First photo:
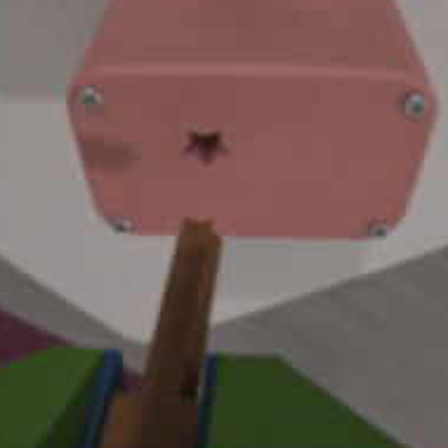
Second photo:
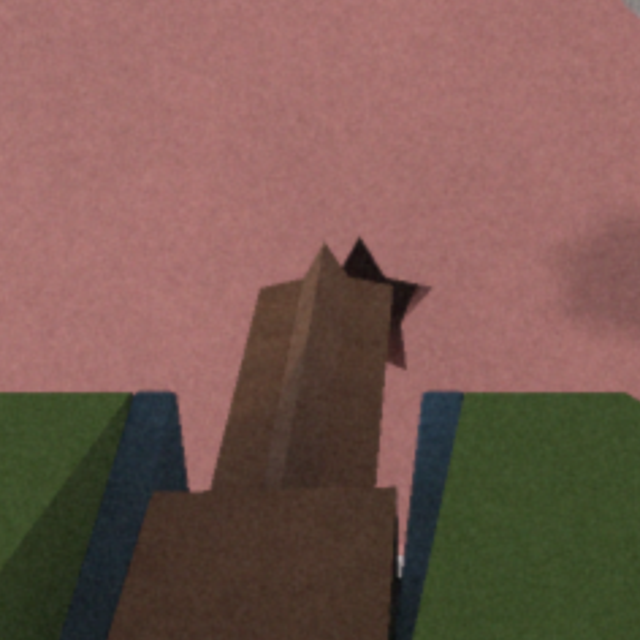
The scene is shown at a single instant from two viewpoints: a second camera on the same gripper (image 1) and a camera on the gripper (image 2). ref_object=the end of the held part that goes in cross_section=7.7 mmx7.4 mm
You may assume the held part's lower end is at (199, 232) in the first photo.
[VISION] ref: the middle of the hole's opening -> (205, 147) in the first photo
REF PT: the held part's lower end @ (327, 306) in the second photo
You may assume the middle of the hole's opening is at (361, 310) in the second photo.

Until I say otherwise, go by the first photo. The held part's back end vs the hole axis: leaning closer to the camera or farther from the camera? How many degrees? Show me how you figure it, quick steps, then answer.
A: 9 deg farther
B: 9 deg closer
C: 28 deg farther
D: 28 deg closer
Tip at (199, 232)
30 mm back along its center line: (168, 386)
If it were straight, that would be at (184, 403)
The difference has a component of 12.4 px closer to the camera
At about 2.76 px/mm, that's 12.4 / 2.76 = 4.5 mm
Its back end leans asin(4.5 / 30) = 9° that way, so its tip points farther from the camera
=> B
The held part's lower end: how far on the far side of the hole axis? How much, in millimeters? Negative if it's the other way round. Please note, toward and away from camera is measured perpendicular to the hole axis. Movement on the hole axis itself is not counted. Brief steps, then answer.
The first photo: tip at (199, 232), hole at (205, 147)
The second photo: tip at (327, 306), hole at (361, 310)
Let g be the gap along the axis, d the offset away from the first photo's camera, and s the offset to the right in the first photo
s ≈ 0.5 mm
In the first photo it looks 14.1 mm out along the axis: 0.67 g + 0.75 d = 14.1
In the second photo it looks 0.7 mm out along the axis: 0.23 g - 0.91 d + 0.34 s = 0.7
Solving: g = 16.9 mm, d = 3.7 mm
=> 3.7
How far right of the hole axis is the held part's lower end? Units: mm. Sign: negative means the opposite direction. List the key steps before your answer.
Tip at (199, 232), hole at (205, 147)
Gap along the axis ≈ 17.0 mm
Pushed straight in, it lands at (206, 162)
Its miss has a component of 2.9 px right
Scale that way ≈ 5.4 px/mm
Offset = 2.9 / 5.4 = 0.5 mm
=> 0.5
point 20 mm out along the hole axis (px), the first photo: (196, 232)
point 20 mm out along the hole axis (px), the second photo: (323, 383)
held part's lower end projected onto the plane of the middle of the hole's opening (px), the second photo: (358, 253)
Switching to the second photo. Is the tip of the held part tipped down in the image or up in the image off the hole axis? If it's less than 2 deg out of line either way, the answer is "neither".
up
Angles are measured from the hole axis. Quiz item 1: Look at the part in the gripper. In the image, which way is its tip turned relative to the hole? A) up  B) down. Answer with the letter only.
A
